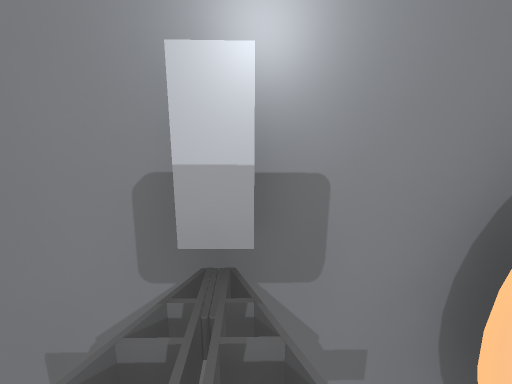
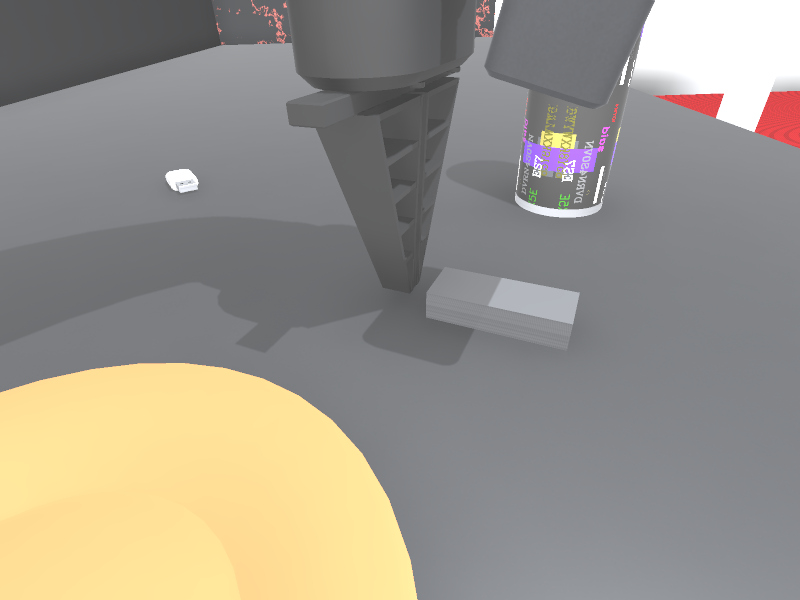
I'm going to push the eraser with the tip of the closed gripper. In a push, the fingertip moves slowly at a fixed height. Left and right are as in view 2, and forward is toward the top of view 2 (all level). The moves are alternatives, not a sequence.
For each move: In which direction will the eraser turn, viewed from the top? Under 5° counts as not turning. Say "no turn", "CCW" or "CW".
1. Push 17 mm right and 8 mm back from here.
no turn
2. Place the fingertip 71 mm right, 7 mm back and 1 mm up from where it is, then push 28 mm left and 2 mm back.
no turn
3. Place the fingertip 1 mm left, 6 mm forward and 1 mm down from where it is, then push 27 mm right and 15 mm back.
no turn
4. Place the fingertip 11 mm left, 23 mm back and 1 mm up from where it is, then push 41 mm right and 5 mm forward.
CW
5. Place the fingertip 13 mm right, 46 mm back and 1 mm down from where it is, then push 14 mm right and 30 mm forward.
CW
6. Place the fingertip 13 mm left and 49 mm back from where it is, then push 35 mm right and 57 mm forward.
CW
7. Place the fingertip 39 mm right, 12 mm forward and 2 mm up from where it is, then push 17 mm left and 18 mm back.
CCW
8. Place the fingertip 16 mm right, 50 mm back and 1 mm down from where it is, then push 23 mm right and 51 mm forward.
CW
